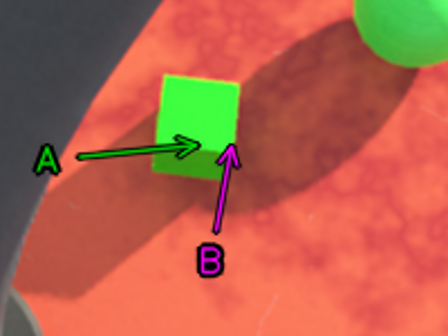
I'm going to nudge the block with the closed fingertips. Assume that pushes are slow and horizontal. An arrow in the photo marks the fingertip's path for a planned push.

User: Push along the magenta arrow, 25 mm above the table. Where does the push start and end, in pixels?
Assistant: From [216, 230] to [231, 146]

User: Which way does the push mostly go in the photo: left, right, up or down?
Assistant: up

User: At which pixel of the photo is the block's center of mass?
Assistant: [194, 128]

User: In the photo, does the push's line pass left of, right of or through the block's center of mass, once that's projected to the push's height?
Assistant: Right of it

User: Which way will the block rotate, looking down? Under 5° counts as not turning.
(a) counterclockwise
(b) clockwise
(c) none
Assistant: a
